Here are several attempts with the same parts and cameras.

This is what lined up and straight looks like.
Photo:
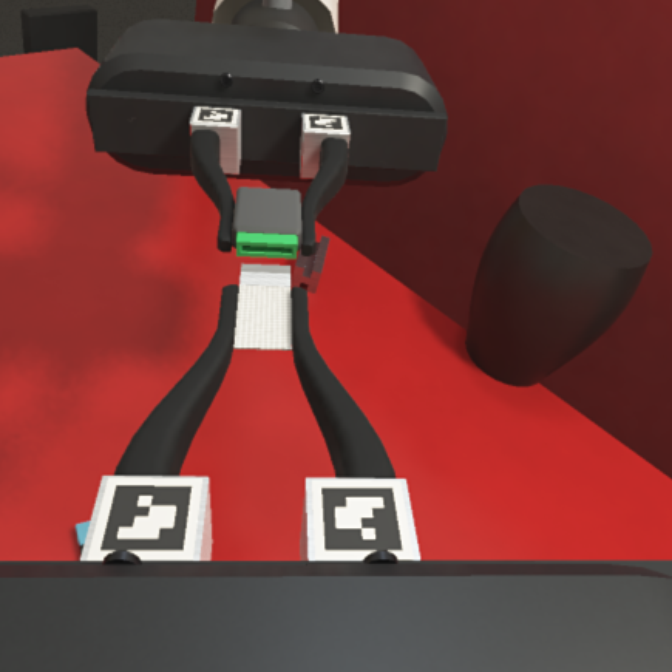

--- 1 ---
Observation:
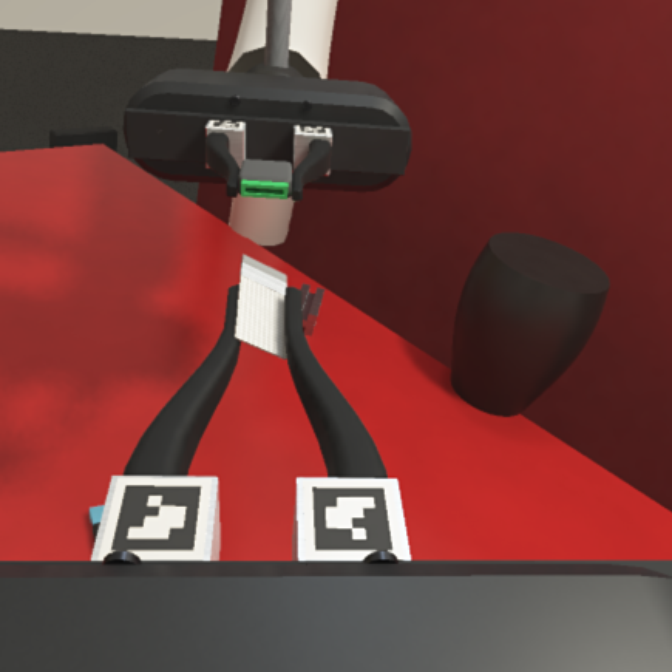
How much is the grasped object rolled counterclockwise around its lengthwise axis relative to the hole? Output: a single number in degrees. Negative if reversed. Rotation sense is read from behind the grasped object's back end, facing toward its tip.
-27

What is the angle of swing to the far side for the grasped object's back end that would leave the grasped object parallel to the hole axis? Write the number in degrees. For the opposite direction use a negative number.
-10

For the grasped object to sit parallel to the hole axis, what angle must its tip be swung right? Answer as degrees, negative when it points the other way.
1

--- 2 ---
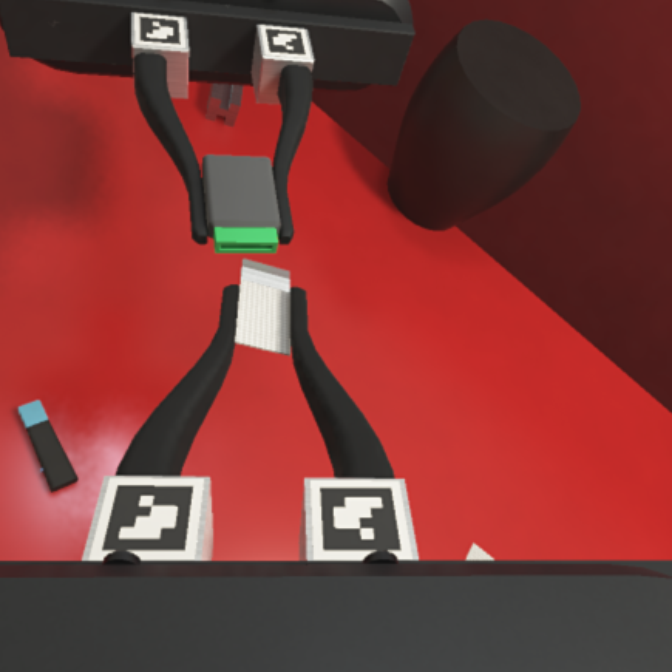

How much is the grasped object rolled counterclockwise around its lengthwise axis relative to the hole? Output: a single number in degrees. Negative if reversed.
-11

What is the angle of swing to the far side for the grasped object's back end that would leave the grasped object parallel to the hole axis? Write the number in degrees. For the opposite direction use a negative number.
21

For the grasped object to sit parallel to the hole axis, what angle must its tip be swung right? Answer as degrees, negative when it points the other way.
-6

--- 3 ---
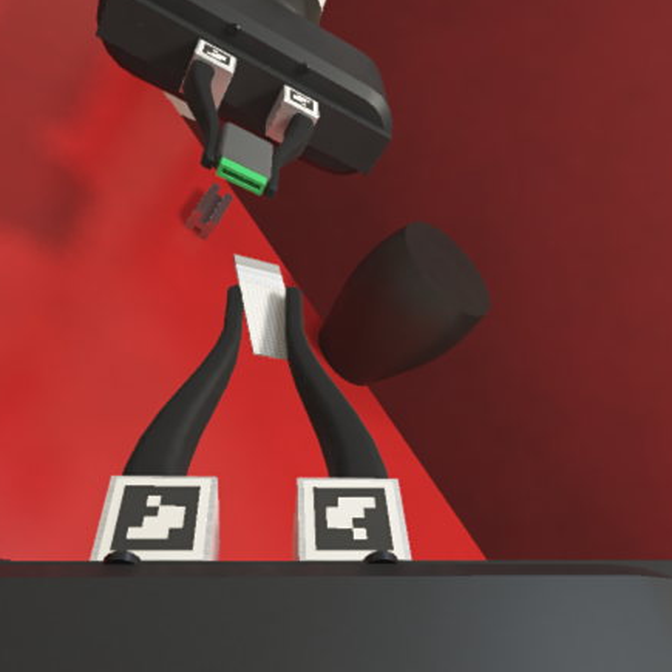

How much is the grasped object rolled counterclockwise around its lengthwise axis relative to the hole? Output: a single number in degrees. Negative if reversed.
2

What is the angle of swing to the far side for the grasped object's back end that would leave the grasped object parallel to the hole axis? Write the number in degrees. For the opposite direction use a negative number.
-5

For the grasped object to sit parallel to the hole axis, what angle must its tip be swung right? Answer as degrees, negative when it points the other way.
12

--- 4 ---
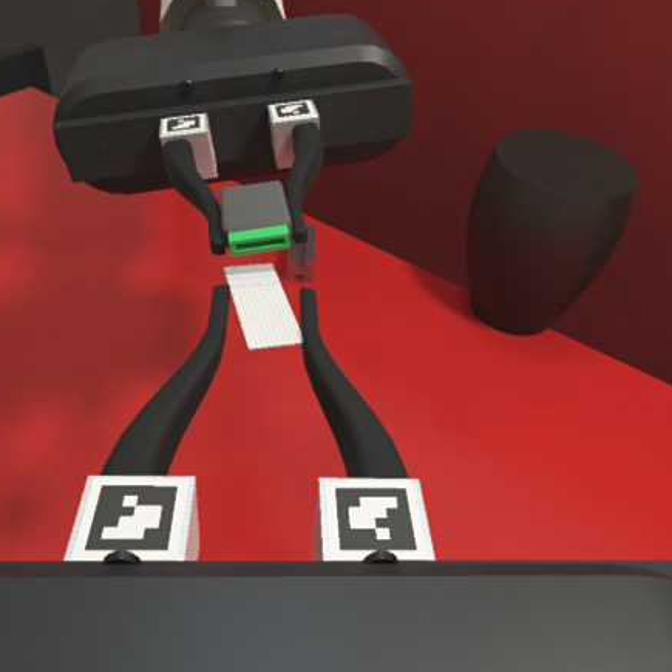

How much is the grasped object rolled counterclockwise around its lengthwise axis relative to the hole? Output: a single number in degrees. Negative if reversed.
-9

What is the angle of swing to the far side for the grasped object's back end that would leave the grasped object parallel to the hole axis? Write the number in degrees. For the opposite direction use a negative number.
0

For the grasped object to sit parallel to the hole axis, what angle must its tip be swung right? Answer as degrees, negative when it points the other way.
7

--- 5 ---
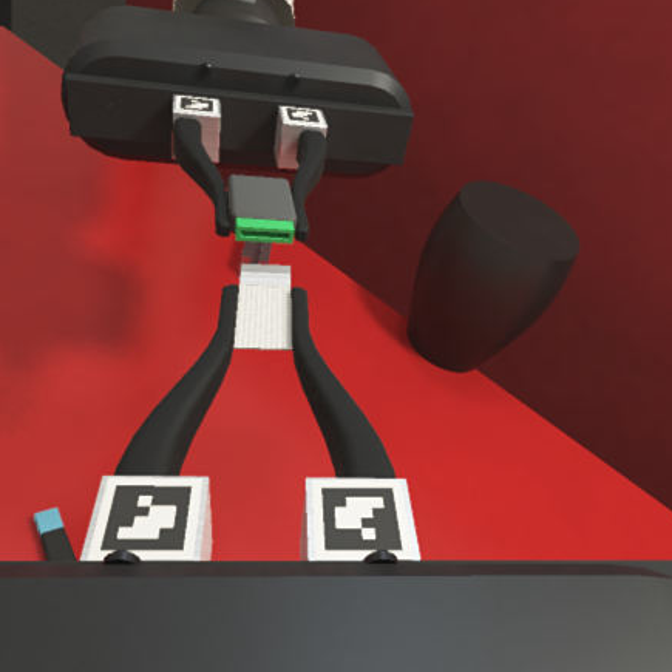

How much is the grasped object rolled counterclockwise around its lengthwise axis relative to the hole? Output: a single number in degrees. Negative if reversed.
4

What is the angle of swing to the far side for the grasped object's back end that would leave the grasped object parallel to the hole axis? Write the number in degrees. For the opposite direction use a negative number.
1

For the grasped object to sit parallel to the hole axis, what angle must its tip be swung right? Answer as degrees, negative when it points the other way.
-5
